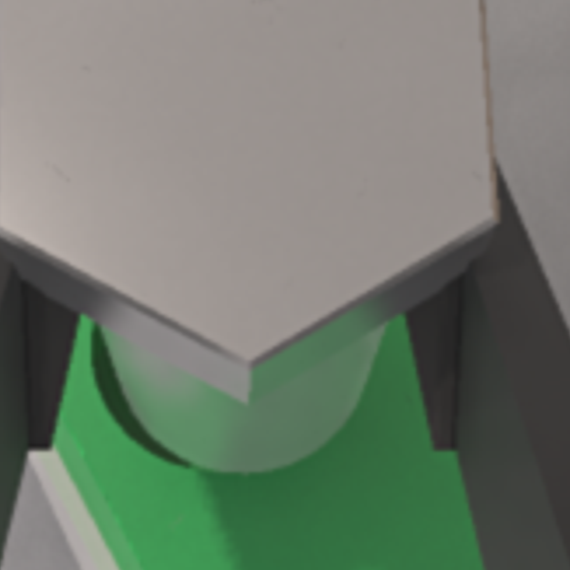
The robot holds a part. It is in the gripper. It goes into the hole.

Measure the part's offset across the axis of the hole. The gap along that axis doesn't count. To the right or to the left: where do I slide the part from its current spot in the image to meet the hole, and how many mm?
To the left, 2.6 mm

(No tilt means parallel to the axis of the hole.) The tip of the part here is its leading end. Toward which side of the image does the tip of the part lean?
Right

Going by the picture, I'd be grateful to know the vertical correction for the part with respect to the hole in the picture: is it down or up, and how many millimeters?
Up, 2.0 mm
